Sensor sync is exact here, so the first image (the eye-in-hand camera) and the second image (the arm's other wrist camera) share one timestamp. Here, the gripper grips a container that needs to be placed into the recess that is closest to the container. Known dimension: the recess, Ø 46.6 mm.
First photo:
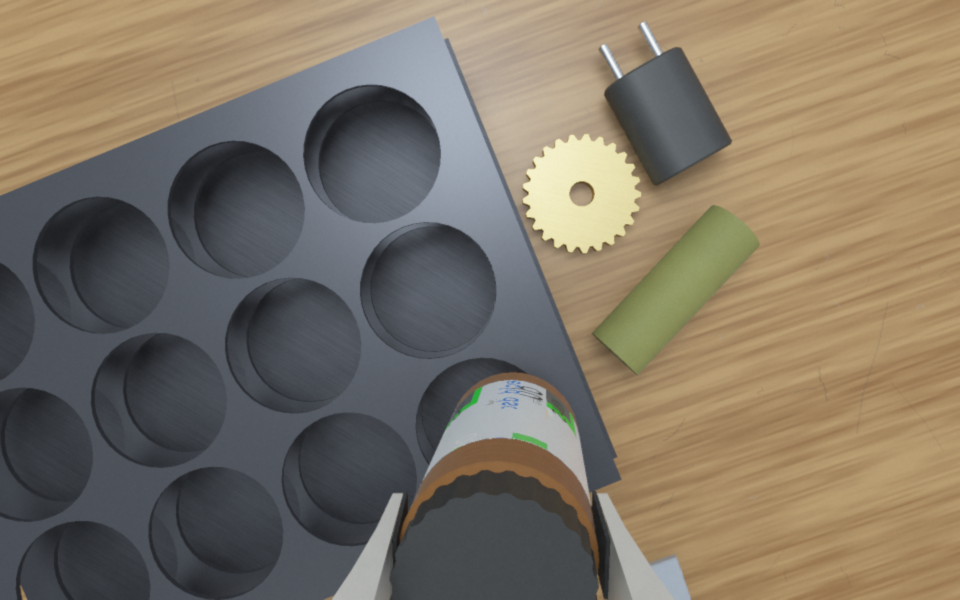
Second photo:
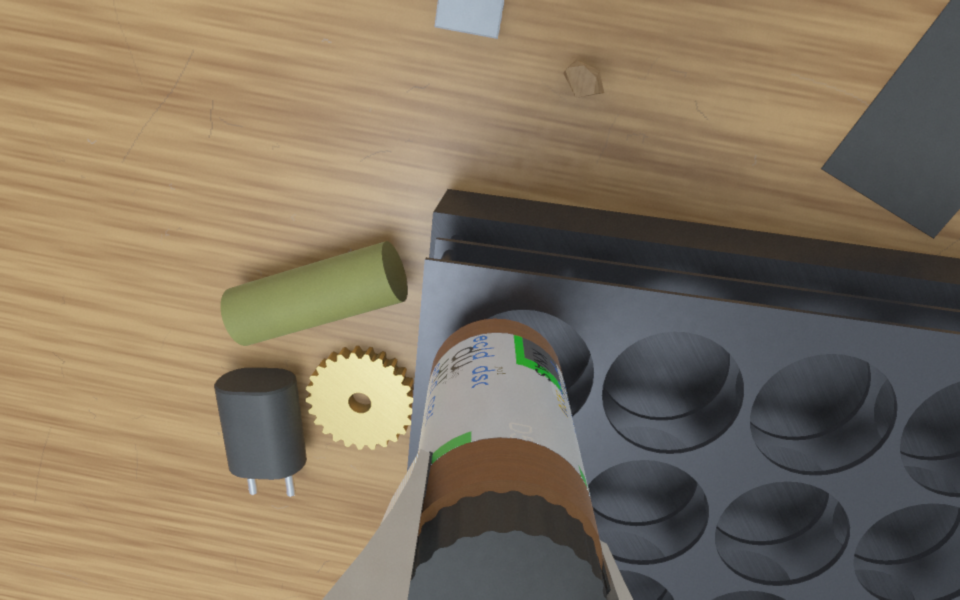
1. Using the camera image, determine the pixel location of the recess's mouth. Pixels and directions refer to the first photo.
[483, 425]

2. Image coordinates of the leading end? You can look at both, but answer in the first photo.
[513, 433]

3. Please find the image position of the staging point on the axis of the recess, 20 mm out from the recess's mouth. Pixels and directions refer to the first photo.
[482, 438]

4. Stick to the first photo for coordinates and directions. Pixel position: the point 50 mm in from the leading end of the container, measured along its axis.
[506, 491]

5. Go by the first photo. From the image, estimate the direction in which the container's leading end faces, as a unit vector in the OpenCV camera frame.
[0.07, -0.11, 0.99]

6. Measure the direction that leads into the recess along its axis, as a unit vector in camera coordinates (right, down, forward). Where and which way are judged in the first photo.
[0.00, -0.04, 1.00]

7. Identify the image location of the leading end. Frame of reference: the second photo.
[495, 376]

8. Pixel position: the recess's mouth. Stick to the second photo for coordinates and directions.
[524, 373]

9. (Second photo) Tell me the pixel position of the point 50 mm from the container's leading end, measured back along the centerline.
[498, 464]

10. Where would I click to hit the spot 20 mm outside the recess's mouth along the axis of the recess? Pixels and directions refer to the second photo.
[521, 403]

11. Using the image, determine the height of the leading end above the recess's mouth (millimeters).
12.0 mm

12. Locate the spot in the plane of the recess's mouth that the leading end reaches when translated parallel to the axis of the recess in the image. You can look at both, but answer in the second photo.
[498, 359]

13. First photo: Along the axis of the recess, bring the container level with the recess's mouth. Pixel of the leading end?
[512, 425]

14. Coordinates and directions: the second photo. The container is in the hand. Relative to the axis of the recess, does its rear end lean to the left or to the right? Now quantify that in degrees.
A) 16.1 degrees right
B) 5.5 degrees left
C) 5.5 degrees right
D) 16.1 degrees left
C

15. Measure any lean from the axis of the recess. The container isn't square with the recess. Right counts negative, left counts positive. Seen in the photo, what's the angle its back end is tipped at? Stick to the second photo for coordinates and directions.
-5.5°

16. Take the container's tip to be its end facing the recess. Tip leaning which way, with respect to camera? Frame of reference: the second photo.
Away from the camera.

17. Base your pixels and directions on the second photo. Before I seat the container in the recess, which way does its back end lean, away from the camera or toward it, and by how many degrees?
Toward the camera, by 2.4 degrees.

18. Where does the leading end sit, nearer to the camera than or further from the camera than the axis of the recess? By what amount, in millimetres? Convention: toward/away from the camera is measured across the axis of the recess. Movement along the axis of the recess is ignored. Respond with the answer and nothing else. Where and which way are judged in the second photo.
nearer, 3.9 mm

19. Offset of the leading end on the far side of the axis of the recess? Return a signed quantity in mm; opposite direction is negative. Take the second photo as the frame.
-3.9

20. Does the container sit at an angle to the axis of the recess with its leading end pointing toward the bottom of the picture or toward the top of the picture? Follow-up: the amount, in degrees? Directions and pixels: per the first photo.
up, 4.3 degrees

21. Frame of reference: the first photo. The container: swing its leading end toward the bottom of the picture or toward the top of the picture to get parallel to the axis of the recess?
down
